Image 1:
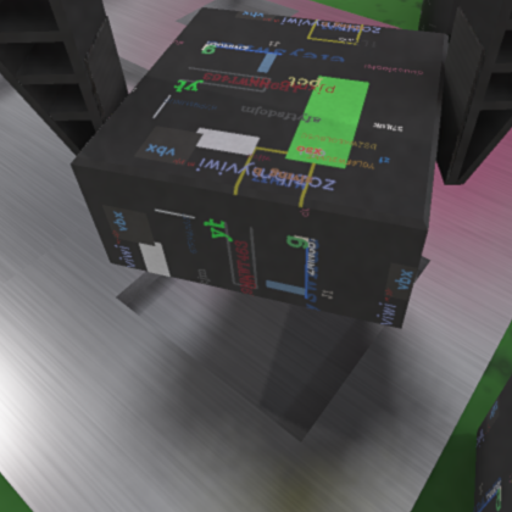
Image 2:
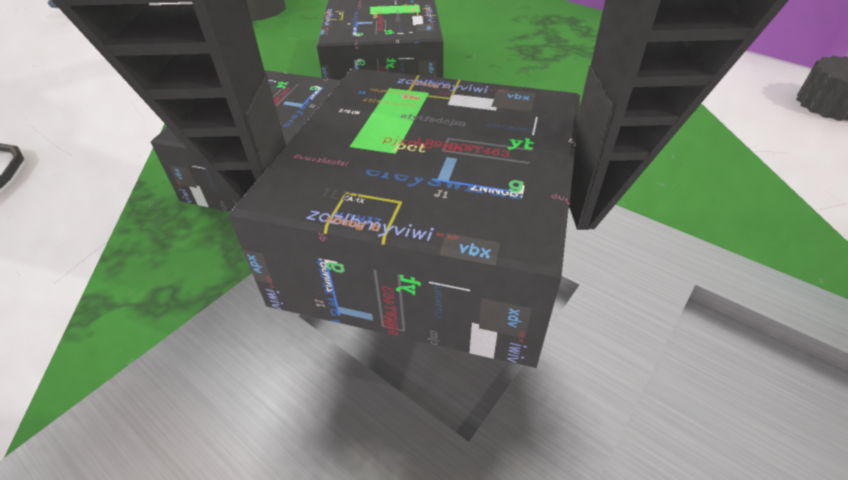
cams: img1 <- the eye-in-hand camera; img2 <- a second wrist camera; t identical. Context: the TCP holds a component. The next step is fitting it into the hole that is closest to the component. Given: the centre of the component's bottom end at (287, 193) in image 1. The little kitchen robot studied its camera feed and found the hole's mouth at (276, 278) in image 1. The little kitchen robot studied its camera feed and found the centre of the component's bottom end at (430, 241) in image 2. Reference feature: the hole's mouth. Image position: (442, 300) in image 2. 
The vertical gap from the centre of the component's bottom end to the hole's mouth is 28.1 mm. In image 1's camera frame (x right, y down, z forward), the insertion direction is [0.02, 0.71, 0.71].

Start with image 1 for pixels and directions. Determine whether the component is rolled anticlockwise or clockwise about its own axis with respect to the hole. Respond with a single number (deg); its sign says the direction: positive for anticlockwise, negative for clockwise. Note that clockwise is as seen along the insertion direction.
+22
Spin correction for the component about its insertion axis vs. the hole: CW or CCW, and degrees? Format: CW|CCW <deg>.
CW 22
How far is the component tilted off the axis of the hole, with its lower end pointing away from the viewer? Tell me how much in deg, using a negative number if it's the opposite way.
0
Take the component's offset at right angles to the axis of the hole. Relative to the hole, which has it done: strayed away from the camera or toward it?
away
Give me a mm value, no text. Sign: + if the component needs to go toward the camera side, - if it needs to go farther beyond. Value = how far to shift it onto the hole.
3.3
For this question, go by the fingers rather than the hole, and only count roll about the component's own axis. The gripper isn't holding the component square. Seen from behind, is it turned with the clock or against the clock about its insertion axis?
It's turned with the clock.
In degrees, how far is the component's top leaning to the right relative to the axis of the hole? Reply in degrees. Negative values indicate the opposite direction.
0
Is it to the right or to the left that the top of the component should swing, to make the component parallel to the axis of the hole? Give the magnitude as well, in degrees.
0 degrees
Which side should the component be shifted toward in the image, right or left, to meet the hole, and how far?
Left, 3.3 mm
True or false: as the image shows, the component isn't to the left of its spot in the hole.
True
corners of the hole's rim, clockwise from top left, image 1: (115, 297), (261, 172), (431, 260), (300, 442)
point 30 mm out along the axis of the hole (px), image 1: (272, 198)
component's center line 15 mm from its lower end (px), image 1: (286, 143)
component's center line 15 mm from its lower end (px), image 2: (429, 194)
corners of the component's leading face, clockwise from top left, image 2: (364, 160), (555, 189), (531, 365), (273, 306)
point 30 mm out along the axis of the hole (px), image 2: (442, 226)
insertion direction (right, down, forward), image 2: [0.02, 0.71, 0.71]
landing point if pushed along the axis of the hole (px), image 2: (431, 309)
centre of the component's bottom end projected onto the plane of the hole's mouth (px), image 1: (288, 267)
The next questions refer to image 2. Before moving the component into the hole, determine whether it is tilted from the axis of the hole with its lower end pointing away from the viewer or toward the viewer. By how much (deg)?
0 degrees
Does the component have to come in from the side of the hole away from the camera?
No
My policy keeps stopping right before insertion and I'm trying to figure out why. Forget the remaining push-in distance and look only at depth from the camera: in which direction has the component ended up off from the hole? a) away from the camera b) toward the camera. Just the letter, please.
b
